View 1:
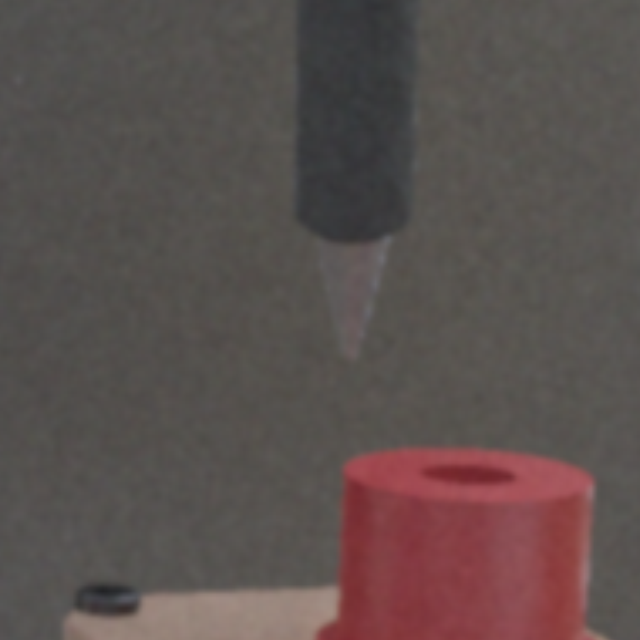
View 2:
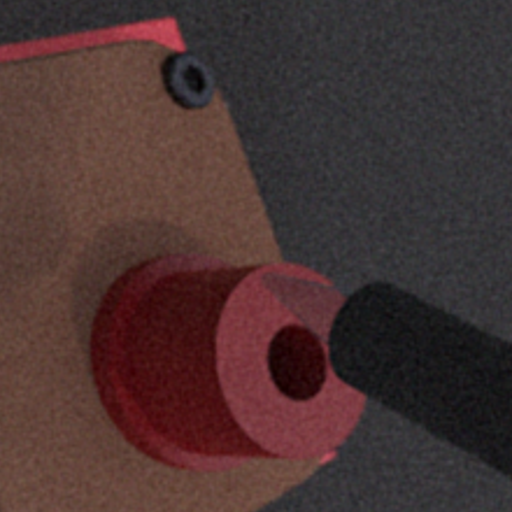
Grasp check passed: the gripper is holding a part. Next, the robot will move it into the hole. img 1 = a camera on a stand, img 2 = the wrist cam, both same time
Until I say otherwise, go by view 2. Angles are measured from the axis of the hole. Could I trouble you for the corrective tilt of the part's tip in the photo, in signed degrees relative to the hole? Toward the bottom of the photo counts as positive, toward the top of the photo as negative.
+22°
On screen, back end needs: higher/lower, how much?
Higher, 22°
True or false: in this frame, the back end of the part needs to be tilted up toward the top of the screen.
True
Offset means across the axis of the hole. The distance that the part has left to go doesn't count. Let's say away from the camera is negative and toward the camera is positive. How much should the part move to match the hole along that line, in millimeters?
-10.8 mm
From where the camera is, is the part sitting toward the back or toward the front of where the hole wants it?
front
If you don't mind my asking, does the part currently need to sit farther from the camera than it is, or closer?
farther
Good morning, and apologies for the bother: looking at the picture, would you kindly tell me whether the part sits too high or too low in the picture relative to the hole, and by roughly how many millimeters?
Too high, by 9.2 mm
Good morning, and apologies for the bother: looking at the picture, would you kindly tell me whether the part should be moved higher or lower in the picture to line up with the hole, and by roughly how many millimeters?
Lower, by 9.2 mm
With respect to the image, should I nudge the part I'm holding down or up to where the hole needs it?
down
